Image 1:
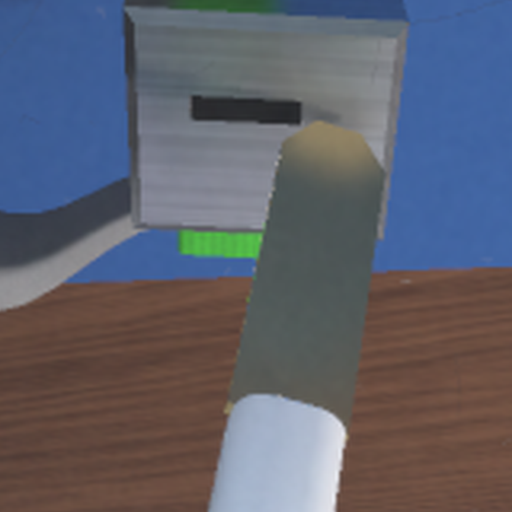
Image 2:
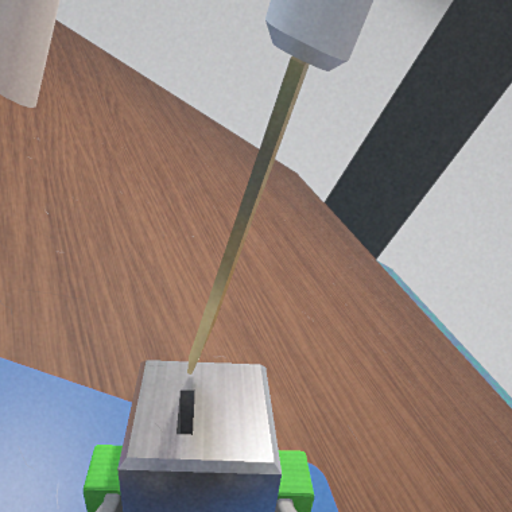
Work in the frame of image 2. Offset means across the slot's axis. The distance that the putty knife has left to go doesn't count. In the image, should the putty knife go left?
Yes
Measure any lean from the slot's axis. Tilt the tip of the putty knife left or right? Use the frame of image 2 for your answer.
Right
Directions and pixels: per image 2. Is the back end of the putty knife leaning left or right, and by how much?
Right, 15.3°
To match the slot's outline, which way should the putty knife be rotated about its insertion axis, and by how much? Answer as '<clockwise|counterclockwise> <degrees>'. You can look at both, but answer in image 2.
counterclockwise 12.2
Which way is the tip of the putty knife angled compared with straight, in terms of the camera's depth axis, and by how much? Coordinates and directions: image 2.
Away from the camera, 8.2°
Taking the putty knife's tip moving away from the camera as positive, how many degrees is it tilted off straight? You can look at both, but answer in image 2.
8.2°
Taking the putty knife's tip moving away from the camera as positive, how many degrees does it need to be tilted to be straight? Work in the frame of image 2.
-8.2°
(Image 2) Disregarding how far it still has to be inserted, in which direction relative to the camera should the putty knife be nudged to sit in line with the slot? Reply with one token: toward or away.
toward
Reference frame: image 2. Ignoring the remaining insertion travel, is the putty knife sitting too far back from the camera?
Yes.
